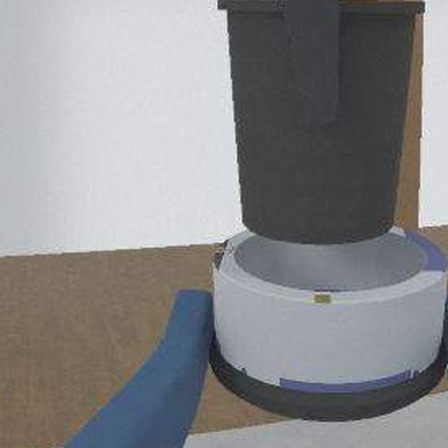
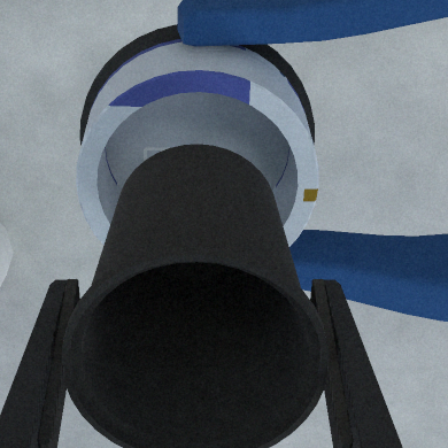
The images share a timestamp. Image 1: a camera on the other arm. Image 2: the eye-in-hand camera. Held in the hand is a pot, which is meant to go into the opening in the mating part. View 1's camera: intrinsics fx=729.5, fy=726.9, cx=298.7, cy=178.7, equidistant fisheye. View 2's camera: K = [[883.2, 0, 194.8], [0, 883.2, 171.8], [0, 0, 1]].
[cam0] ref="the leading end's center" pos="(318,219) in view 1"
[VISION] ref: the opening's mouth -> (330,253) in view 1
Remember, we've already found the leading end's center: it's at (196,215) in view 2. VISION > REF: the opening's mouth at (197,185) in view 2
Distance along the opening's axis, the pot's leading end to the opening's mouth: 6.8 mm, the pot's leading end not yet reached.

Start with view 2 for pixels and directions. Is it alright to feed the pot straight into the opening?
Yes. It's lined up and straight, so guide it straight in.
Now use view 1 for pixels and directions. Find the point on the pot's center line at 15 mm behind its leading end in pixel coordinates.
(319,142)
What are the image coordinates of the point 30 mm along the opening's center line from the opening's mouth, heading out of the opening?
(334,98)
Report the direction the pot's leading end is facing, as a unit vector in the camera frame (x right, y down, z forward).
[-0.01, 0.97, 0.25]
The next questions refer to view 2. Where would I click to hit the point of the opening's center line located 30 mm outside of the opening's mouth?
(197,277)
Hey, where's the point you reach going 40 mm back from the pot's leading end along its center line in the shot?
(195,361)
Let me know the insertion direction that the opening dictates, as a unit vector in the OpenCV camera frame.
[0.00, -0.46, 0.89]
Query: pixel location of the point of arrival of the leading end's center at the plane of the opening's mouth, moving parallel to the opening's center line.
(196,197)
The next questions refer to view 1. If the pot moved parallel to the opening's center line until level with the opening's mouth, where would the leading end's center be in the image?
(317,253)
